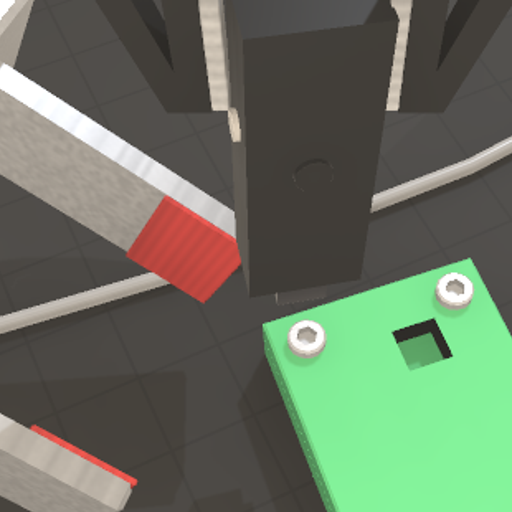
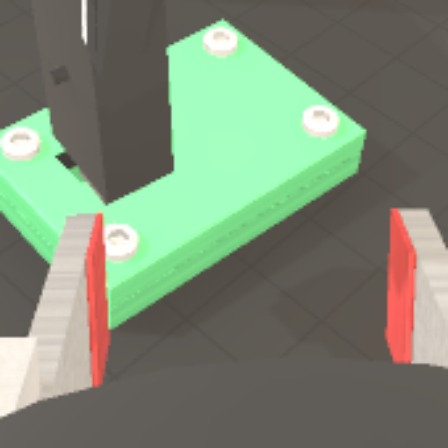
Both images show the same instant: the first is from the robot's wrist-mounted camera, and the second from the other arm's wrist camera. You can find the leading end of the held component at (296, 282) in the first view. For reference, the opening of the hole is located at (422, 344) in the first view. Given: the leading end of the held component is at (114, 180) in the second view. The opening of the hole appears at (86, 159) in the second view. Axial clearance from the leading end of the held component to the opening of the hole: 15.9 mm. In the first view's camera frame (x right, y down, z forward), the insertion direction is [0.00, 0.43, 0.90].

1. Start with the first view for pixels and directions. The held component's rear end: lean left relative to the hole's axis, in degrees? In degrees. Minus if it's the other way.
-2
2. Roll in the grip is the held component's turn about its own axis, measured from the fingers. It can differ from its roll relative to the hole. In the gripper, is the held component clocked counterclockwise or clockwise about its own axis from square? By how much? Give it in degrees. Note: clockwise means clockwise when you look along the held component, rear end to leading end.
counterclockwise, 13 deg
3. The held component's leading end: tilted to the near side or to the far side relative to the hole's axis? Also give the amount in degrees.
near side, 4 deg
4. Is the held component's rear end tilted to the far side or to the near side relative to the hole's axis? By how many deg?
far side, 4 deg
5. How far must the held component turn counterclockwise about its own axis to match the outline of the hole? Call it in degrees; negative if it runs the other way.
7
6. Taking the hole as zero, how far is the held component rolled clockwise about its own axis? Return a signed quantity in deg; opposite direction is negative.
7
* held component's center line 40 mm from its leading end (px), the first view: (307, 58)
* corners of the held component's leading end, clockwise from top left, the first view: (267, 266), (314, 259), (325, 298), (277, 306)
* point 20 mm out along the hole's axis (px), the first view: (438, 275)
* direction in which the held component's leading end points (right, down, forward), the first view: [-0.04, 0.49, 0.87]
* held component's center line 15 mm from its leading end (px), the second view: (106, 99)
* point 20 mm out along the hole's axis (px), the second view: (84, 64)
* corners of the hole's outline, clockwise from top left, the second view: (54, 156), (92, 136), (119, 162), (81, 183)
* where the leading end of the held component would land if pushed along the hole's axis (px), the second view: (114, 254)
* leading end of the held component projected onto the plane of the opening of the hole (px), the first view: (297, 336)
